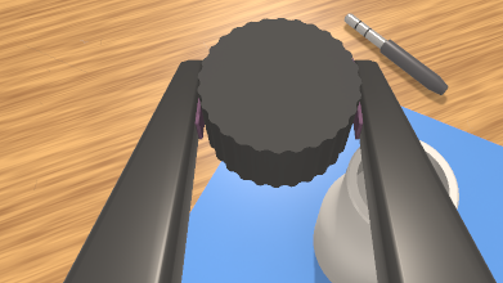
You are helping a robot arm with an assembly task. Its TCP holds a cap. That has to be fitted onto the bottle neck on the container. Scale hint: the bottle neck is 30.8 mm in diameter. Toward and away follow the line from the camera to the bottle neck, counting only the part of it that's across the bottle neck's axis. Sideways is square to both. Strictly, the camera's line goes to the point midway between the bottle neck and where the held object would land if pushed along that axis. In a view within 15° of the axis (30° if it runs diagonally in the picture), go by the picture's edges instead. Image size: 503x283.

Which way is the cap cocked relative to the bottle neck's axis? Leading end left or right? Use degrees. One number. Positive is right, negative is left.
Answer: 0

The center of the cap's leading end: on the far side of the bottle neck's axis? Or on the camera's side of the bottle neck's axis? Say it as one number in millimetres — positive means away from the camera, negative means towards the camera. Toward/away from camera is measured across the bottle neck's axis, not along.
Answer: 0.4

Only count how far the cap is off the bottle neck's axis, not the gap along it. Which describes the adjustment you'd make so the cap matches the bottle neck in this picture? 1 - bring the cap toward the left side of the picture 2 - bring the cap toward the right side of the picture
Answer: 2

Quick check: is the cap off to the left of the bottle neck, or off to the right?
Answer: It's off to the left.

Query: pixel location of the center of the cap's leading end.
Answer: x=277, y=119

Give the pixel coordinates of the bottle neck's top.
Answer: x=402, y=182

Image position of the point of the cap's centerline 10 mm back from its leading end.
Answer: x=278, y=99

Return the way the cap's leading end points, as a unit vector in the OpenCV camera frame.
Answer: [-0.02, 0.58, 0.81]

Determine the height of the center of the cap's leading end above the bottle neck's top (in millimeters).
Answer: 11.5

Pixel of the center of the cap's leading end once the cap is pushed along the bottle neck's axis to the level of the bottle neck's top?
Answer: x=277, y=139

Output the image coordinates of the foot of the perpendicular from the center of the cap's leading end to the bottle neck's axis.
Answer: x=414, y=165
